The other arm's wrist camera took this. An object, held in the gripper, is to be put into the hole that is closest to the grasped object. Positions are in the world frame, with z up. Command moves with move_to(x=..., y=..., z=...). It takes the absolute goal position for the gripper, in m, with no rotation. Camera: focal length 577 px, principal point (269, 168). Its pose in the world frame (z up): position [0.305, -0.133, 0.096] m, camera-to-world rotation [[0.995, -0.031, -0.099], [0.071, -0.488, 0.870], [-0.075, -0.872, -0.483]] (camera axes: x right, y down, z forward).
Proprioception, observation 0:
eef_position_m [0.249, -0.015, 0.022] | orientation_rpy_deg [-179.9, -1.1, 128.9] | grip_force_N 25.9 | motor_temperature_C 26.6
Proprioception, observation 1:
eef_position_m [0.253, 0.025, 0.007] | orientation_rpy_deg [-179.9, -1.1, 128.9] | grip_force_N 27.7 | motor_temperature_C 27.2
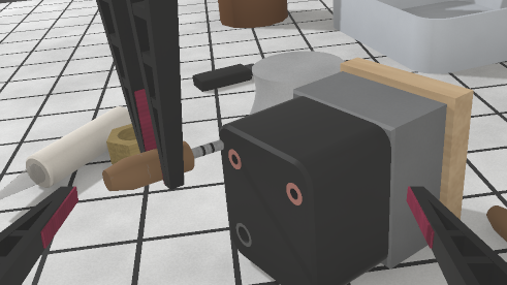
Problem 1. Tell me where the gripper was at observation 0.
[0.249, -0.015, 0.022]
